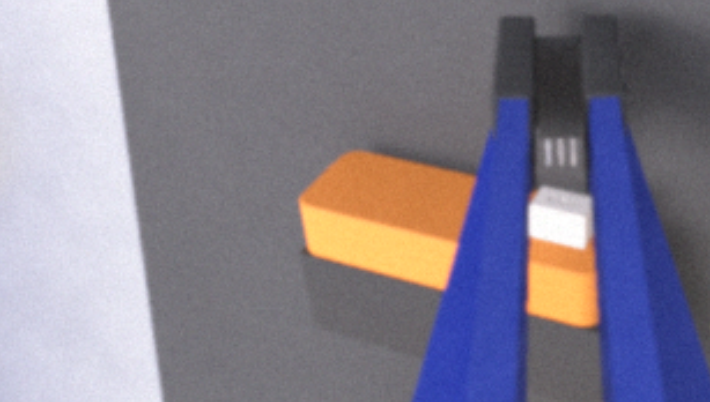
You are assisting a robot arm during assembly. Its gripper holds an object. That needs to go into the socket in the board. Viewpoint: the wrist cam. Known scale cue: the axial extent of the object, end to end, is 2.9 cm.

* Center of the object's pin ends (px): (561, 164)
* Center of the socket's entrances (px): (562, 201)
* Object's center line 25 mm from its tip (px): (558, 56)
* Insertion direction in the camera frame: [0.02, 0.87, 0.50]
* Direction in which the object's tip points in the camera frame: [0.02, 0.87, 0.49]
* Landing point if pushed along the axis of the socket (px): (561, 196)
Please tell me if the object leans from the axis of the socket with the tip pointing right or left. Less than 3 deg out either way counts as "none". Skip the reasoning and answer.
none
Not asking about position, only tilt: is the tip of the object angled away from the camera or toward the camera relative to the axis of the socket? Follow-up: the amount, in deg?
Toward, 1 deg
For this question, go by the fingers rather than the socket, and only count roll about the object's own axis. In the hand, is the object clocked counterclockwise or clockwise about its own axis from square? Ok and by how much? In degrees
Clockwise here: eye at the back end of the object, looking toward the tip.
Hard to tell from this view: probably between 12 deg clockwise and 19 deg counterclockwise. A closer look or another angle would help.
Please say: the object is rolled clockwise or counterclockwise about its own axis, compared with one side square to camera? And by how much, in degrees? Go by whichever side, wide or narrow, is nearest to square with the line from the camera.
Can't tell exactly from this view: somewhere between 26 deg clockwise and 5 deg counterclockwise. I'd look again from closer, or from another side.
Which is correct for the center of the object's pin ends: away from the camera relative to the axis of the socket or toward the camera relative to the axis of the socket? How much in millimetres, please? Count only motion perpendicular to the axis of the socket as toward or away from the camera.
Away, 1.7 mm
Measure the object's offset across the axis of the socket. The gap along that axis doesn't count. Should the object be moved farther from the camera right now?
No
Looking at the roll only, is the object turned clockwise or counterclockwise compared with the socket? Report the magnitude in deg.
Unclear from this view: somewhere between 3 deg counterclockwise and 34 deg counterclockwise. A closer look or another angle would help.
